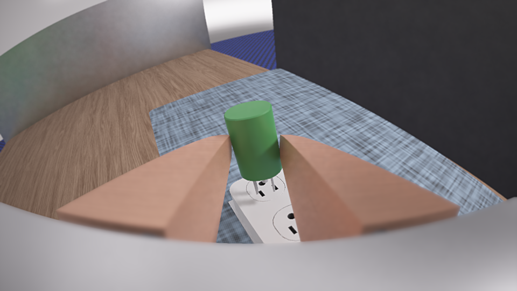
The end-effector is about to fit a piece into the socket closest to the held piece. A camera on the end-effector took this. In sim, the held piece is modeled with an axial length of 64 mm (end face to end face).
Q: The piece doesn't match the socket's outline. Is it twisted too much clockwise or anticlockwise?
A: clockwise

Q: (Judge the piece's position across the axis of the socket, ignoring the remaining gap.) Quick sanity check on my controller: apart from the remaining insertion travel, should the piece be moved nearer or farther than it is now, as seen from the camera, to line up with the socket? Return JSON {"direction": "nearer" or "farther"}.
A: {"direction": "farther"}

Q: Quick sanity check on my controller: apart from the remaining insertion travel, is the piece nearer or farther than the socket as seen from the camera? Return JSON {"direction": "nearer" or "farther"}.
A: {"direction": "nearer"}

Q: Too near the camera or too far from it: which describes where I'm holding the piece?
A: Too near the camera.

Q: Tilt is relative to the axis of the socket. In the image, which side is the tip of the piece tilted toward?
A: Right

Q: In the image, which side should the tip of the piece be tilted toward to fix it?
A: Left
